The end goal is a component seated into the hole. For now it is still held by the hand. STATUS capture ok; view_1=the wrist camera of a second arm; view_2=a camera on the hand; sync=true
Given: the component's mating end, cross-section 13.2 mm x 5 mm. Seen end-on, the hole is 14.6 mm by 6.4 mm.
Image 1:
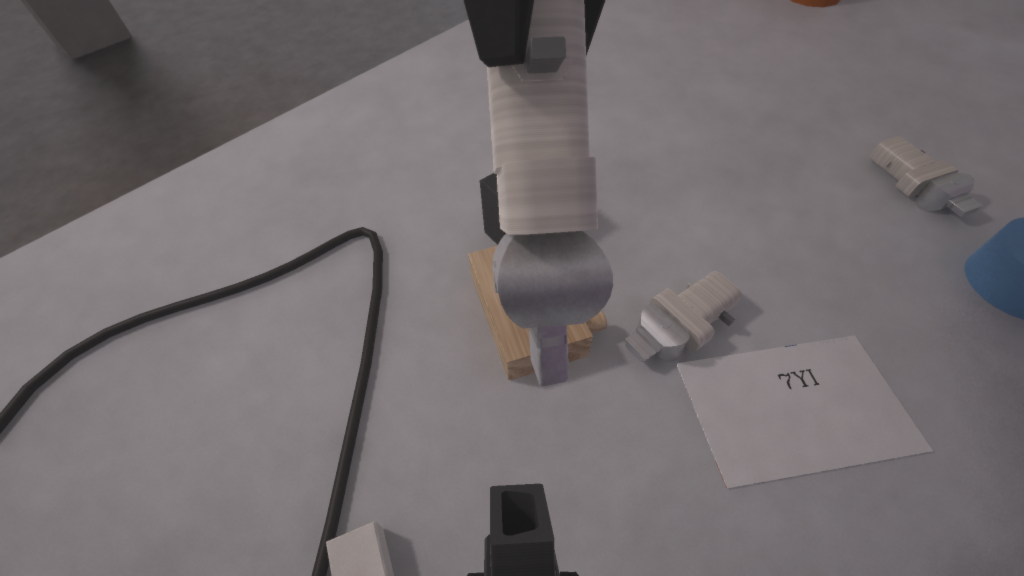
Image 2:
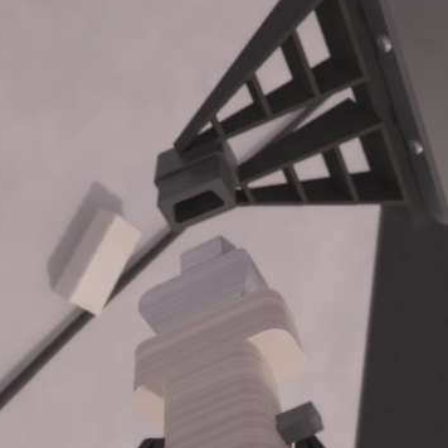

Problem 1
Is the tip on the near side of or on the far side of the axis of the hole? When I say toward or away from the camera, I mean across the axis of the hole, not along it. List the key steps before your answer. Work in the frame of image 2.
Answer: Image 2: tip at (205, 251), hole at (196, 205)
Image 1: tip at (549, 372), hole at (519, 510)
Let g be the gap along the axis, d the offset away from image 2's camera, and s the offset to the right in image 2
s ≈ 2.1 mm
In image 2 it looks 9.8 mm out along the axis: 0.58 g + 0.81 d - 0.01 s = 9.8
In image 1 it looks 20.9 mm out along the axis: 0.86 g + 0.2 d - 0.47 s = 20.9
Solving: g = 27.2 mm, d = -7.3 mm
So: near side
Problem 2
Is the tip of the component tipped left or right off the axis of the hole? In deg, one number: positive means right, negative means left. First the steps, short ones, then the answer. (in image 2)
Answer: Tip at (205, 251)
30 mm back along its center line: (217, 364)
If it were straight, that would be at (206, 364)
The difference has a component of 11.4 px right
At about 5.69 px/mm, that's 11.4 / 5.69 = 2.0 mm
Its back end leans asin(2.0 / 30) = 4° that way, so its tip points left
So: -4
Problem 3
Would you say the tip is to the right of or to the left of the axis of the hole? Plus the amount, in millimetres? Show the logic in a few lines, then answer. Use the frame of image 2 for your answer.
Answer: Tip at (205, 251), hole at (196, 205)
Gap along the axis ≈ 27.2 mm
Pushed straight in, it lands at (204, 182)
Its miss has a component of 8.0 px right
Scale that way ≈ 3.8 px/mm
Offset = 8.0 / 3.8 = 2.1 mm
So: 2.1 mm right
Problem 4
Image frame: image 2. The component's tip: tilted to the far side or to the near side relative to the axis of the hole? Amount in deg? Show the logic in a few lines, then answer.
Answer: If it were straight, the component would be seen about 40° from end-on
It's seen about 40° from end-on
Its back end leans 40 - 40 = 0°
So: 0°
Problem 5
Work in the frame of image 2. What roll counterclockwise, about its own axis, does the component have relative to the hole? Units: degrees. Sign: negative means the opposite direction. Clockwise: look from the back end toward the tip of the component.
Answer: 1
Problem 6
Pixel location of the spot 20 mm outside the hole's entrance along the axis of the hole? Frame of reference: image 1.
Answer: (515, 404)
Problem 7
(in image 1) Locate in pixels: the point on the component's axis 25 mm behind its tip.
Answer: (541, 221)
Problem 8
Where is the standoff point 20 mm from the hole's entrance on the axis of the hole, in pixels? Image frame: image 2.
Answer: (195, 256)
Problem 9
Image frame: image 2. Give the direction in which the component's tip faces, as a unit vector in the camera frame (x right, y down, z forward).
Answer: [-0.10, -0.42, 0.90]
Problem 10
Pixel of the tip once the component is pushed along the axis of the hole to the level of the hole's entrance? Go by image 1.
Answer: (553, 525)
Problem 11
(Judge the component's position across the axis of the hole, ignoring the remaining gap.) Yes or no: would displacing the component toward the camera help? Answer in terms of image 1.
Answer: No
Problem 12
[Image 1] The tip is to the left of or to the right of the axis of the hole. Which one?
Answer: right
